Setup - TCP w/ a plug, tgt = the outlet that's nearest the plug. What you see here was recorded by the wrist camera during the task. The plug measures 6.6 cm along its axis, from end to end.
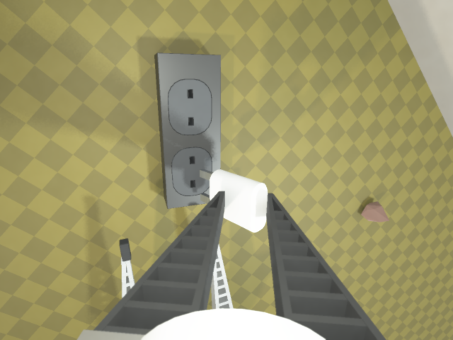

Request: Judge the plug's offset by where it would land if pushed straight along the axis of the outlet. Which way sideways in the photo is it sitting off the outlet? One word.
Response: right

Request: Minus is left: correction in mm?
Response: -5.5 mm

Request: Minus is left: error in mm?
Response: 5.5 mm

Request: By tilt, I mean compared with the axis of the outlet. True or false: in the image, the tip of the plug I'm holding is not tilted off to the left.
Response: False

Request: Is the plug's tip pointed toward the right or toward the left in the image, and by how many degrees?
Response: Toward the left, 26°

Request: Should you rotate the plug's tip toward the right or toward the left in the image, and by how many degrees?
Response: Toward the right, 26°

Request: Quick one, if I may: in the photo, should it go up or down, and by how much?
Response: Up, 9.1 mm
